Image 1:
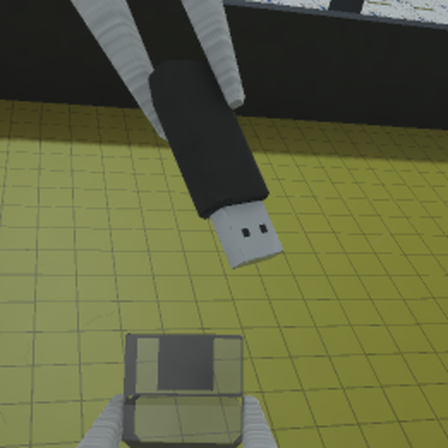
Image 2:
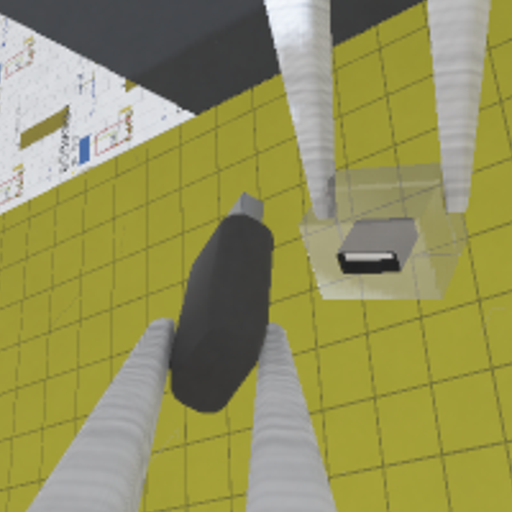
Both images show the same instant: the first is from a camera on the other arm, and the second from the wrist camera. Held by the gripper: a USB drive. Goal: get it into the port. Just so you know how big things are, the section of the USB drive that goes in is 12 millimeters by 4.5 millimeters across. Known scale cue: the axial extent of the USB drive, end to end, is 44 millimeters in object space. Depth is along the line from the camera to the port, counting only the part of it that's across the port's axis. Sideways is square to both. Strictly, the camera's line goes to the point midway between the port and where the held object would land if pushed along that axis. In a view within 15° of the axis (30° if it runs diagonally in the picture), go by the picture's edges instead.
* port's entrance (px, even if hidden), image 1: (186, 336)
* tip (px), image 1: (258, 260)
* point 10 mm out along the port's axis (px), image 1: (187, 292)
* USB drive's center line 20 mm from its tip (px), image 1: (221, 172)
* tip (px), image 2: (237, 222)
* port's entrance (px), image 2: (368, 262)
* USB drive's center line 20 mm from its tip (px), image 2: (228, 279)
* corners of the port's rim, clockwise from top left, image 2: (335, 252), (395, 251), (401, 272), (342, 273)
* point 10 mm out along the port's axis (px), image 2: (351, 294)
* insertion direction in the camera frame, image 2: [0.41, -0.43, 0.80]
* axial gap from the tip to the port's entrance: 14.2 mm
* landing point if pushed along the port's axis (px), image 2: (268, 182)
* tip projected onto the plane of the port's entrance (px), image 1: (258, 331)

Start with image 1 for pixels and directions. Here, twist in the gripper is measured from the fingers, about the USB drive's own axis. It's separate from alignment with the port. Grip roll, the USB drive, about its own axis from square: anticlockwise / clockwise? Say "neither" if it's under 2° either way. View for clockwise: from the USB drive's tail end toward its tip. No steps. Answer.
clockwise

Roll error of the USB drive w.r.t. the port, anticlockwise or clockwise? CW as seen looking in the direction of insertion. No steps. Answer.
anticlockwise

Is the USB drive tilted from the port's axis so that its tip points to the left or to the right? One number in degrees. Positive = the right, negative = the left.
+23

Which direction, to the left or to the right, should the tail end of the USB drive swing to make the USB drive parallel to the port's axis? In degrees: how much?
23° right

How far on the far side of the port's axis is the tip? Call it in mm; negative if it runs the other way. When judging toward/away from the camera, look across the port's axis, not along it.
-18.9

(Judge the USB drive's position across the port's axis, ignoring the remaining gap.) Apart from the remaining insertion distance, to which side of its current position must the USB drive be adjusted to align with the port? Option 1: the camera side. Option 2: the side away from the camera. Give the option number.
2

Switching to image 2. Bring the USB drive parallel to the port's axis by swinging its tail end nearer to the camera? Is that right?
no

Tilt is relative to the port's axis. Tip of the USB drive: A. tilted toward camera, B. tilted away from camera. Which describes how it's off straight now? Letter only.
B
